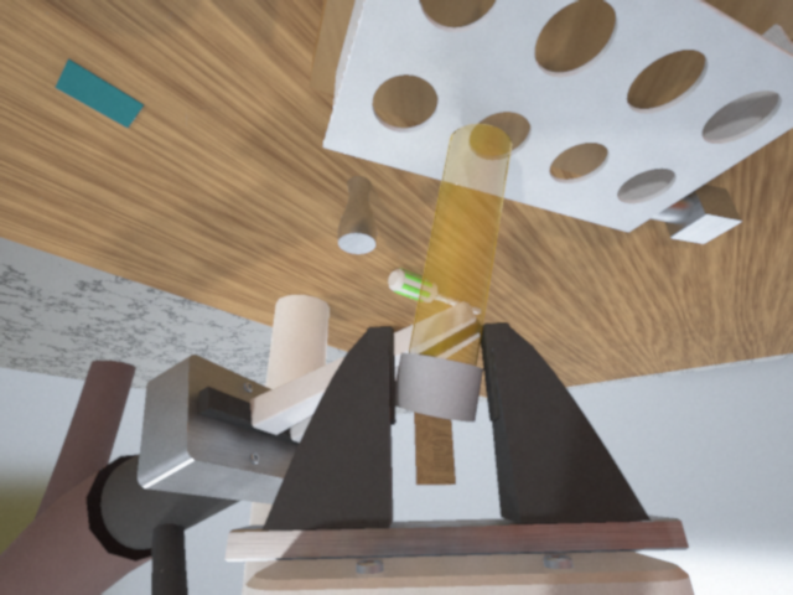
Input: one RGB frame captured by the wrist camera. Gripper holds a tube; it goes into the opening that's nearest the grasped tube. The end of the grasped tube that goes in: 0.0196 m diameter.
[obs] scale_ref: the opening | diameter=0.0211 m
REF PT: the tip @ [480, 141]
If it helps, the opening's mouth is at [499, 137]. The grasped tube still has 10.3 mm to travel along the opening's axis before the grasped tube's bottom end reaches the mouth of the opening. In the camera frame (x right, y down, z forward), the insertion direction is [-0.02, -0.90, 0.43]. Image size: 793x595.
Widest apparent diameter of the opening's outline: 64 px
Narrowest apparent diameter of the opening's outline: 45 px
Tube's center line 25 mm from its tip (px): [467, 214]
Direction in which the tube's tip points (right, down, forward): [0.20, -0.96, 0.18]
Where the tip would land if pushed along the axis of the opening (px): [477, 118]
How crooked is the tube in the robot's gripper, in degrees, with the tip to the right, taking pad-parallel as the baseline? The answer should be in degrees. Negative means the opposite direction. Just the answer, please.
+13
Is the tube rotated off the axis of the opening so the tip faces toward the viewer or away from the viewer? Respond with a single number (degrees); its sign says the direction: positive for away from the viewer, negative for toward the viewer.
-10
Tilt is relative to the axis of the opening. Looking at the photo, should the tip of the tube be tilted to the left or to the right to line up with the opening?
To the left.
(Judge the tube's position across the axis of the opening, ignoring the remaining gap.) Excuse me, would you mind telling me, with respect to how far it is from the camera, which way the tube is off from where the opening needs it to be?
Too near the camera
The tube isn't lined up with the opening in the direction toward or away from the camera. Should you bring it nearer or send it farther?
Farther
